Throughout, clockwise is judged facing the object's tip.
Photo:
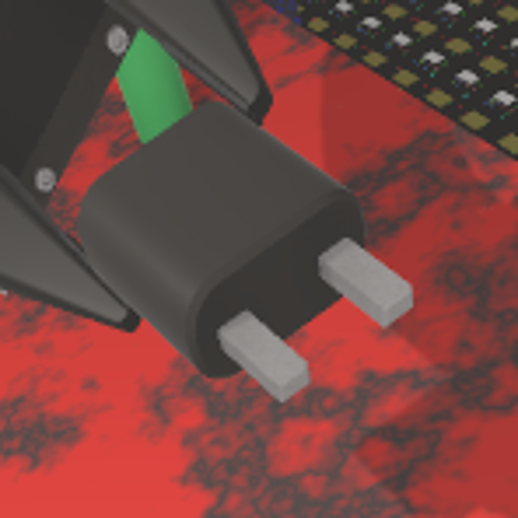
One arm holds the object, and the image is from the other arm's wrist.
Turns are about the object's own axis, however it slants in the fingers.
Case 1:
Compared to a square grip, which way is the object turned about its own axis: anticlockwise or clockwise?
clockwise
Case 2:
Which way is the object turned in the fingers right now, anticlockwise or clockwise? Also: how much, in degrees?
29° clockwise
